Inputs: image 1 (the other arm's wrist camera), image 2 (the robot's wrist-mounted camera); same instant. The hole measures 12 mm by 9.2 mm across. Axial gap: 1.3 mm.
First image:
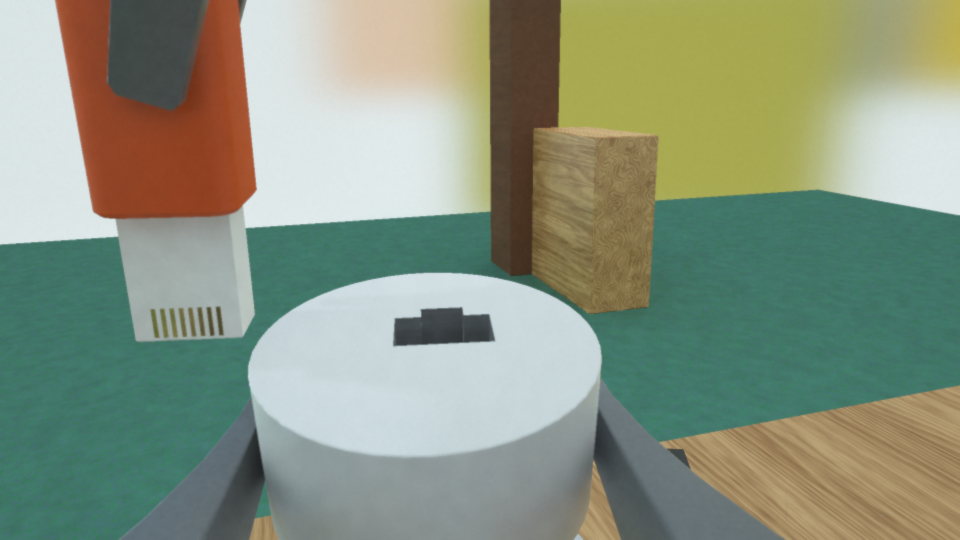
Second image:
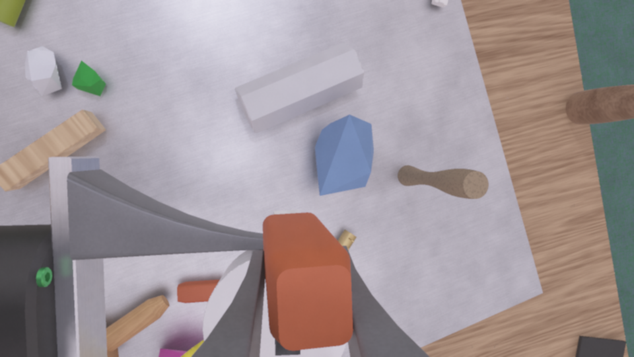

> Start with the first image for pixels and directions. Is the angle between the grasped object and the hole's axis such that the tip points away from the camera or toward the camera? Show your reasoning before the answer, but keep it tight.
If it were straight, the grasped object would be seen about 64° from end-on
It's seen about 68° from end-on
Its back end leans 68 - 64 = 4° away from the camera, so its tip points toward the camera
=> Toward

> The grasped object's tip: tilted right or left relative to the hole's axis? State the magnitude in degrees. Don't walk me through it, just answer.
Left, 2°

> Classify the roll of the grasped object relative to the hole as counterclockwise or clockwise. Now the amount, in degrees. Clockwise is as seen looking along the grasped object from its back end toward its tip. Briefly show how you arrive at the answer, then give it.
Across its tip, its midline runs from x=146, y=331 to x=249, y=326
Matched to the hole, that would run from x=147, y=330 to x=249, y=327
So it's rolled about 2° counterclockwise
=> Counterclockwise, 2°
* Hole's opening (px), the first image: x=443, y=329
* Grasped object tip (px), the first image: x=198, y=328
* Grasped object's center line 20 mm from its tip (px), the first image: x=175, y=159
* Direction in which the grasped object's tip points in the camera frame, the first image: [-0.01, 0.95, 0.31]
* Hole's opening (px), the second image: x=287, y=334
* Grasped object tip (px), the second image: x=286, y=231
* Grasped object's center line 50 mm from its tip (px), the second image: x=309, y=292
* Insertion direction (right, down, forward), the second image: [-0.05, -0.05, 1.00]
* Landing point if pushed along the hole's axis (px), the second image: x=287, y=230
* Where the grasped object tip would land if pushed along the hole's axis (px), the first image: x=200, y=338

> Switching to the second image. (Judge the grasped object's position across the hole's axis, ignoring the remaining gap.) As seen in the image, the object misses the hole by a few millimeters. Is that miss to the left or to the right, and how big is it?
To the left, 2.0 mm

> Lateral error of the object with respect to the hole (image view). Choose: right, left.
Left
